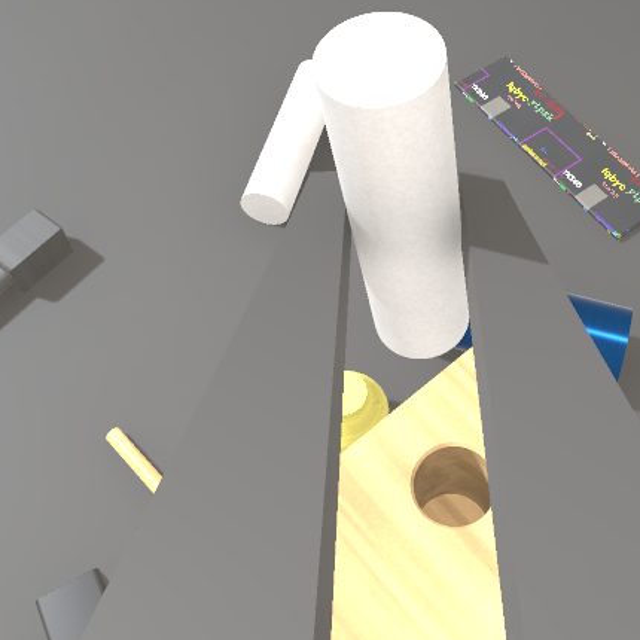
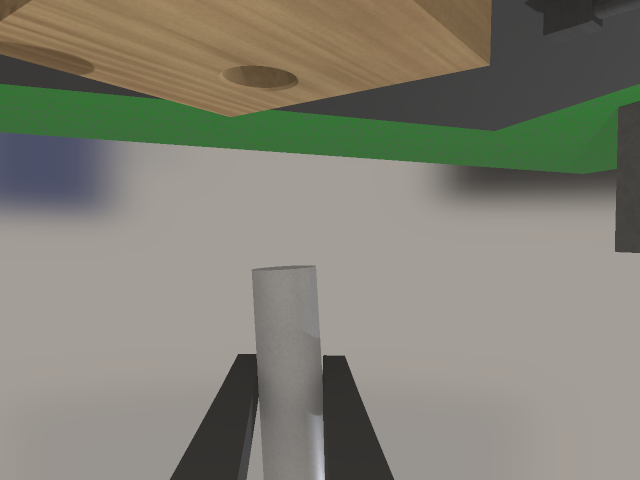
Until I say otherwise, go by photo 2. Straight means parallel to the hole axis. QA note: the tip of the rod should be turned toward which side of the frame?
Right

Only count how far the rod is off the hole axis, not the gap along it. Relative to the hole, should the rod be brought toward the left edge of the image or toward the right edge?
It should be brought toward the left edge.

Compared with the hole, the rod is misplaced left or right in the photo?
Right

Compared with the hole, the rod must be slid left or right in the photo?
Left

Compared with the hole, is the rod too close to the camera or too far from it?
Too far
